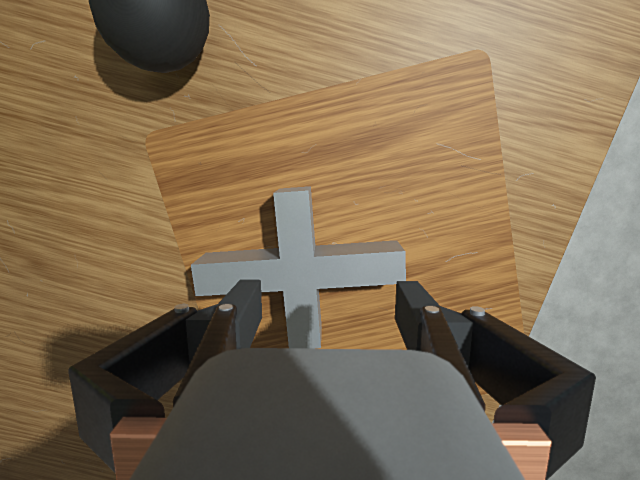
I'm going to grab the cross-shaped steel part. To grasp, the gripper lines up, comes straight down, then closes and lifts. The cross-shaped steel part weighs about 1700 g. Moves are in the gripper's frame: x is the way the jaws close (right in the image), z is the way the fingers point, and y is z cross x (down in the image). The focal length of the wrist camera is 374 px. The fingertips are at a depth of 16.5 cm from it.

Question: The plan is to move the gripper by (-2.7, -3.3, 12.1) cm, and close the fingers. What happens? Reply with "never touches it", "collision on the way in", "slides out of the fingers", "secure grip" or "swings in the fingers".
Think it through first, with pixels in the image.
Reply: Open fingertips: (252, 194) and (332, 194)
Their height above the table: 2.4 cm
Way in: clear.
The fingers overlap it by 1.1 cm from their tips.
Width at the pads: 2.5 cm
Once gripped, the pads press on it head-on.
Weight: about 1700 g
Center of mass: (300, 267), 5.7 cm horizontally from the middle of where it's gripped
That's more twist than the pads can resist.
Answer: swings in the fingers

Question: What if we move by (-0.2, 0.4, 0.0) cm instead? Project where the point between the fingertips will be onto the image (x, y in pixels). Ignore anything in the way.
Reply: (324, 308)

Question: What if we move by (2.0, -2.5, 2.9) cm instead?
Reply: (368, 230)

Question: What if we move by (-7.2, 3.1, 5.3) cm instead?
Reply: (209, 313)
